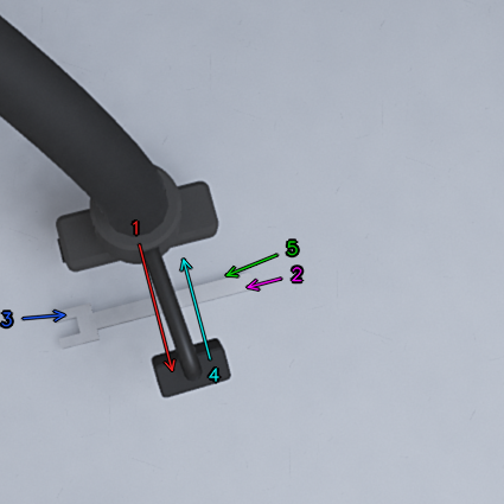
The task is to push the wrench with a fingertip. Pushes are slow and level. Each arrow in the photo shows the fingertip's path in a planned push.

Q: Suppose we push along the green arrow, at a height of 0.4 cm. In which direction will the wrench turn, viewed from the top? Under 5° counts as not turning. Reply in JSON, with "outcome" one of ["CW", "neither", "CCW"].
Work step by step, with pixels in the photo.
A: The push goes from [276, 255] to [227, 275].
In the photo, it goes mostly left.
The center of mass is at [146, 308].
The push's line passes through the center of mass.
Pushing left, through the center of mass, slides it with almost no turn.
Answer: {"outcome": "neither"}
